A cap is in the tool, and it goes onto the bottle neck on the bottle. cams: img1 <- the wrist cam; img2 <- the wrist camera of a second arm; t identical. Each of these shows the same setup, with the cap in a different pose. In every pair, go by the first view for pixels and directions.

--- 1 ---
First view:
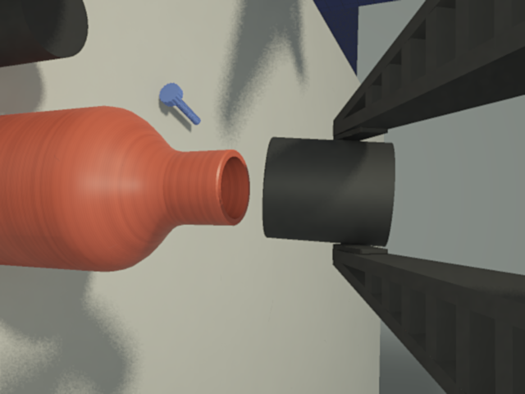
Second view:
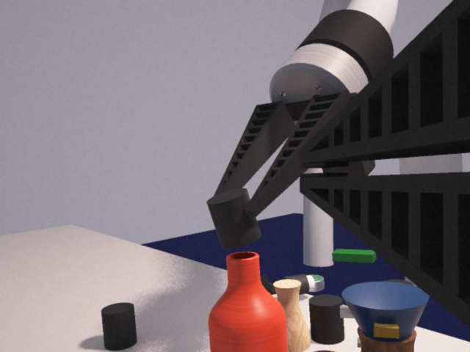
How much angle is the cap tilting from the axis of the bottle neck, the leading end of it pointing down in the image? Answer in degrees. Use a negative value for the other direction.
-4
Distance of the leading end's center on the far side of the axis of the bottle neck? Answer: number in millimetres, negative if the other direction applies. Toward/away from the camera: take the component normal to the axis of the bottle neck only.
0.0
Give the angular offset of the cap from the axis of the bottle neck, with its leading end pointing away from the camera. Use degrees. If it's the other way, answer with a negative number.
-15

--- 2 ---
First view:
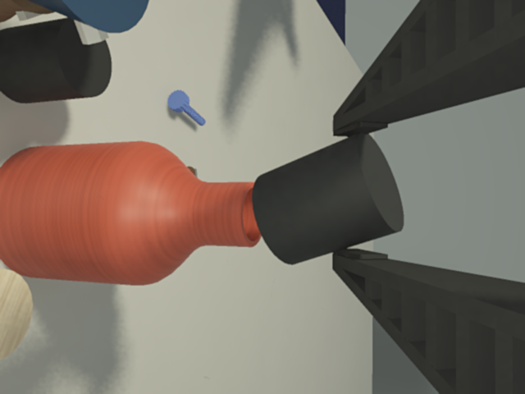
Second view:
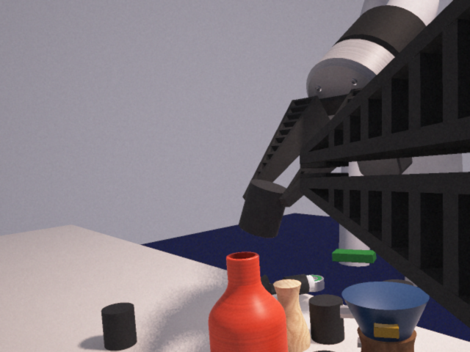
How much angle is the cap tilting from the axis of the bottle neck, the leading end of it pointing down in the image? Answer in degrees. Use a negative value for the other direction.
19
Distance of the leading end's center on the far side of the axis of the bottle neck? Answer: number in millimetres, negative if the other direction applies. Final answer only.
-16.0
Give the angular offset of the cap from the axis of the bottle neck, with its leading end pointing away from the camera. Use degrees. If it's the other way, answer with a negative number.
9
